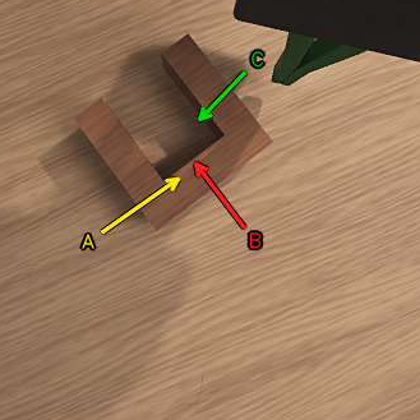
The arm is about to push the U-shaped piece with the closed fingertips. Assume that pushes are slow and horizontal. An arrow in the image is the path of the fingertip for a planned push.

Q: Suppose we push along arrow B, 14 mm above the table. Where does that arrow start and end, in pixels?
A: From (243, 226) to (196, 164)

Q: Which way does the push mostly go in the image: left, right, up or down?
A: up

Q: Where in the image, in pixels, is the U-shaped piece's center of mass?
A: (179, 141)

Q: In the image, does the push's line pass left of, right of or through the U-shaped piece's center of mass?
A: Through it

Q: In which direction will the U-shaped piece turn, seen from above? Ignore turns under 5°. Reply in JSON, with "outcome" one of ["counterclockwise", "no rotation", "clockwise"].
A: {"outcome": "no rotation"}
